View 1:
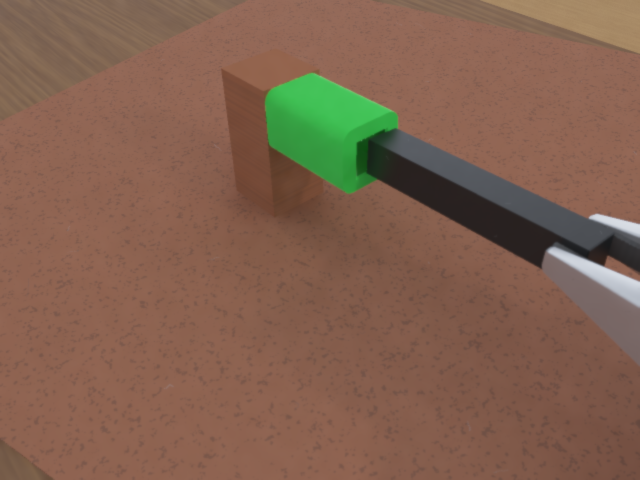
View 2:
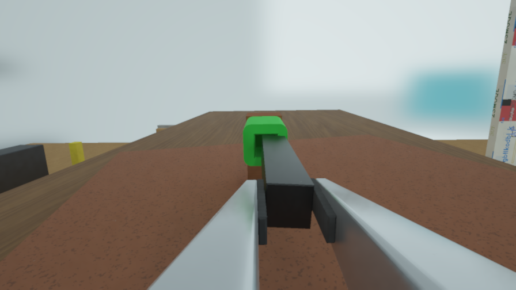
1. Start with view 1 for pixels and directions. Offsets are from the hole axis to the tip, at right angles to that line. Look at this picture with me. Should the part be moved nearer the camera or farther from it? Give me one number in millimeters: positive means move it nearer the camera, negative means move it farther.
+3.5 mm

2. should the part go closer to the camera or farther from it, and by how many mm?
closer to the camera, 3.5 mm

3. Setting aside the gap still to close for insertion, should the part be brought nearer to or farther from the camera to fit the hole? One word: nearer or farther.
nearer

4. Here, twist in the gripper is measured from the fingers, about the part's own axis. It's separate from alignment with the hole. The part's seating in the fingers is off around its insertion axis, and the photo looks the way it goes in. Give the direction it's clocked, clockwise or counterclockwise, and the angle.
clockwise, 4°

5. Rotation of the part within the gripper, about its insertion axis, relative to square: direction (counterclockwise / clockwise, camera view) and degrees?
clockwise, 4°

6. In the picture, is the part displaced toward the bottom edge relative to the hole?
No

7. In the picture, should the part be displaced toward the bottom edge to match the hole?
Yes
